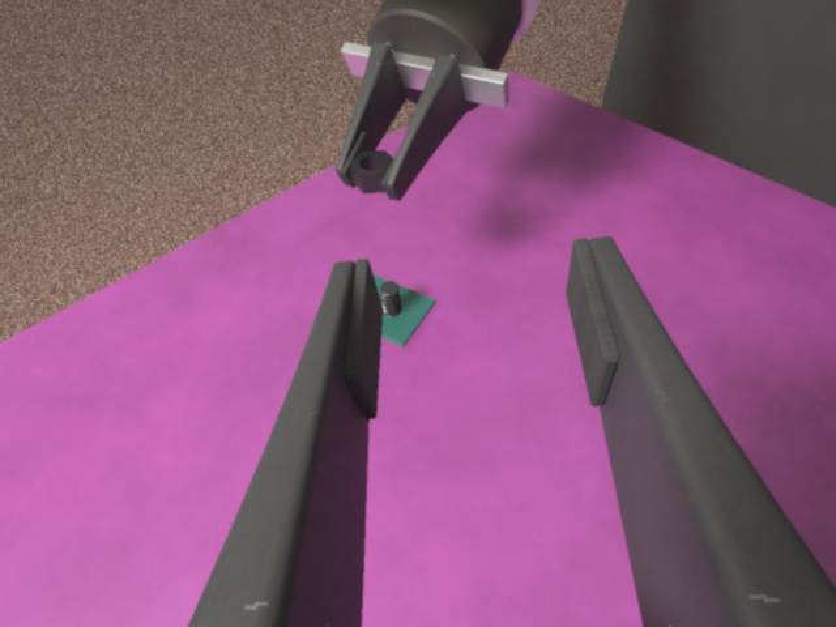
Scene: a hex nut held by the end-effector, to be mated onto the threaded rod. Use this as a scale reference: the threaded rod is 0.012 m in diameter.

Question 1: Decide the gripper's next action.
It's lined up and straight, so slide it straight on.
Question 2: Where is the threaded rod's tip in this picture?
[389, 287]
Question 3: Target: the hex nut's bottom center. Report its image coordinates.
[375, 181]
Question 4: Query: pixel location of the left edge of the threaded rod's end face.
[380, 288]
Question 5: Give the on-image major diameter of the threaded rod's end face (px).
19 px
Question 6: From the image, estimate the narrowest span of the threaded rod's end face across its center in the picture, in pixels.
14 px
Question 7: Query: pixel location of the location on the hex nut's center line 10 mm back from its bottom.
[372, 162]
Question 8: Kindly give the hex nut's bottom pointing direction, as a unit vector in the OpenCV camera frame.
[0.06, 0.62, 0.78]
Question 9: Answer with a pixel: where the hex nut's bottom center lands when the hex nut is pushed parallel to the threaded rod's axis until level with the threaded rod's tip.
[389, 287]
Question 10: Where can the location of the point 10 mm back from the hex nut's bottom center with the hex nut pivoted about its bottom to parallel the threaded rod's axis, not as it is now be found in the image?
[372, 162]
